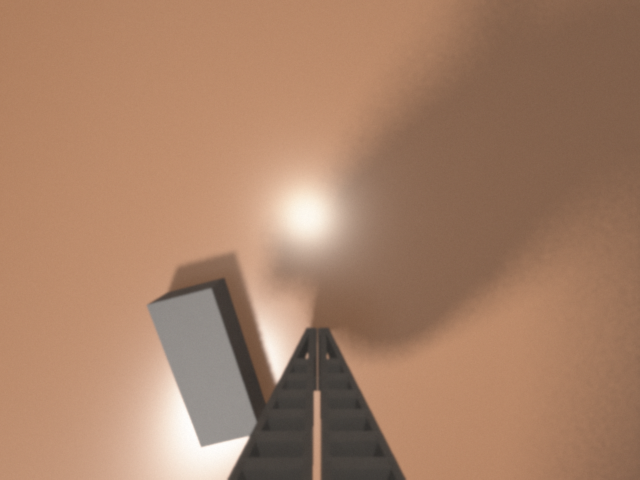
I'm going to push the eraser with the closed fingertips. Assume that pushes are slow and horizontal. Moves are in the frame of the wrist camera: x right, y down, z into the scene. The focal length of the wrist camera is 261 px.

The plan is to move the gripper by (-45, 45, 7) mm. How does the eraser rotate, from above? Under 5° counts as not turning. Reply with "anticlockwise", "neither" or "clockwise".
clockwise

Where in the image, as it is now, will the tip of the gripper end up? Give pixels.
(207, 439)
